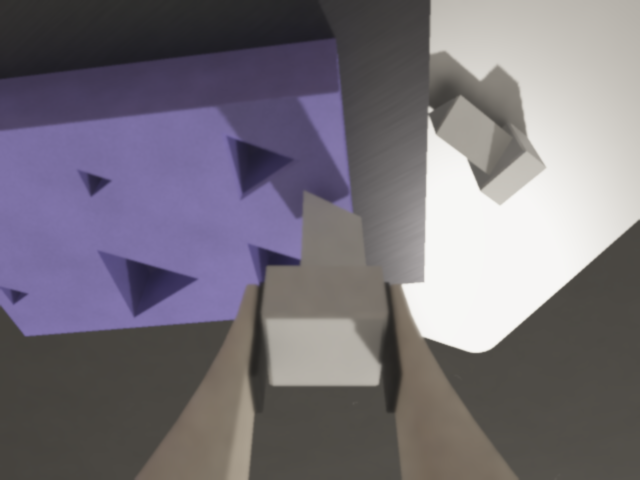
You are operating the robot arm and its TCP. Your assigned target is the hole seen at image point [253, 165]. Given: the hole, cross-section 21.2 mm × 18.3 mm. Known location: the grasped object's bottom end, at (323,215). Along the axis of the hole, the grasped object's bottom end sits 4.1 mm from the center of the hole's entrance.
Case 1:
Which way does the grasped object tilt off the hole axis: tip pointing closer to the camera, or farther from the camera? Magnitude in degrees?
0 deg

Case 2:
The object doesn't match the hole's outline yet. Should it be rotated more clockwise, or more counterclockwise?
It should be rotated more counterclockwise.

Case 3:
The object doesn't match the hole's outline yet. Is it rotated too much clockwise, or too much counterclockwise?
It's rotated too much clockwise.

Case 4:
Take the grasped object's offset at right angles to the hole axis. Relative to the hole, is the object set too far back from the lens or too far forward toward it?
Too far back from the lens, 13.5 mm.

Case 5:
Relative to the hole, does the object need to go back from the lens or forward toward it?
Forward toward the lens, 13.5 mm.

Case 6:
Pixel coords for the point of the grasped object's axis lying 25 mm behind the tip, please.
(323,271)

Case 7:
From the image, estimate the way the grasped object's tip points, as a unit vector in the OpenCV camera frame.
[0.00, -0.65, 0.76]

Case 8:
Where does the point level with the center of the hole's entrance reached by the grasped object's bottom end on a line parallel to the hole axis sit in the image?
(323,207)
